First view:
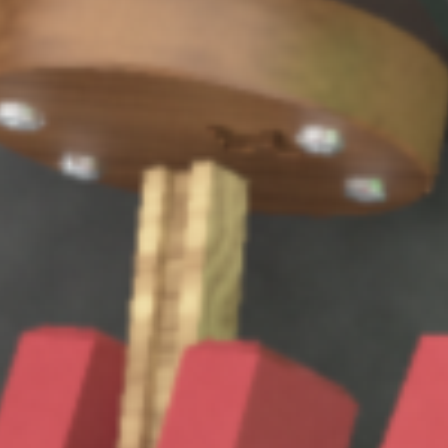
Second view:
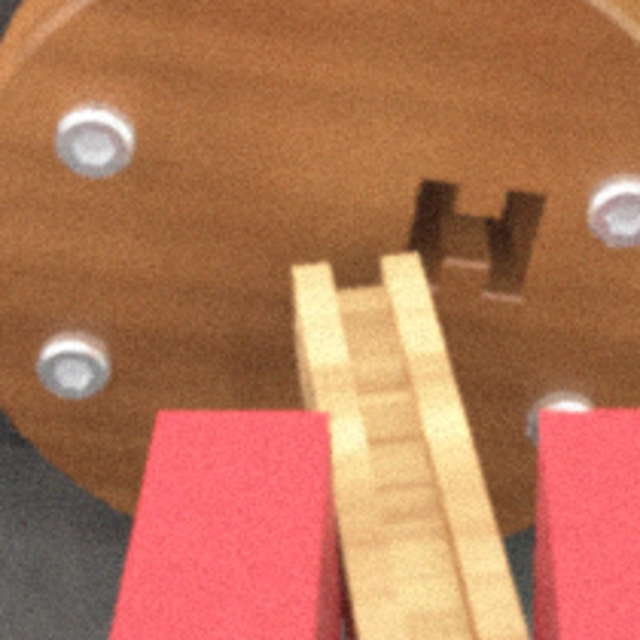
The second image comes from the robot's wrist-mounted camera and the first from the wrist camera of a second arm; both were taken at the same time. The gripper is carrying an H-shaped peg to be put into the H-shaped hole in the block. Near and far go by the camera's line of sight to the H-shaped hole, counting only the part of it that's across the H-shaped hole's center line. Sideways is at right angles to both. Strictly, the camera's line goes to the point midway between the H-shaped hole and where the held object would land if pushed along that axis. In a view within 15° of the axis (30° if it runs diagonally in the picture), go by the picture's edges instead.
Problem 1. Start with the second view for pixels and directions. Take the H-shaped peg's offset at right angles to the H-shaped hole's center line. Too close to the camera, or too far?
Too far.
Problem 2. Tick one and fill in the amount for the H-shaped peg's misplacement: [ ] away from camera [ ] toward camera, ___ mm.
Away from camera, 2.6 mm
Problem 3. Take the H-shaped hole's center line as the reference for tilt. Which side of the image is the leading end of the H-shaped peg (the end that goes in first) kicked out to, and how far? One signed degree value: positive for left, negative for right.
8°
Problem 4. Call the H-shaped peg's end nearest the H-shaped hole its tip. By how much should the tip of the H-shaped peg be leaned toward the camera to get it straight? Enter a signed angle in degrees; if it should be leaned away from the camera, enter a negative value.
-2°
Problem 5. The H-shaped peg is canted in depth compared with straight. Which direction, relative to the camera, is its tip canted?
Toward the camera
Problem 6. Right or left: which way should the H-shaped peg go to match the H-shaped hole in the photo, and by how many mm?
Right, 8.1 mm
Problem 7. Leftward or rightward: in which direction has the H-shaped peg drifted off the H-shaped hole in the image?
Leftward
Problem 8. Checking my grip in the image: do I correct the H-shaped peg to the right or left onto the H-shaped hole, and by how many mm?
Right, 8.1 mm
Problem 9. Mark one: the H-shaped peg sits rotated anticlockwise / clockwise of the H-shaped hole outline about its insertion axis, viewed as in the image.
anticlockwise
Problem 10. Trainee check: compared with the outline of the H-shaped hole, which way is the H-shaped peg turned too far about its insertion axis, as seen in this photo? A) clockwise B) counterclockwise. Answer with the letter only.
B
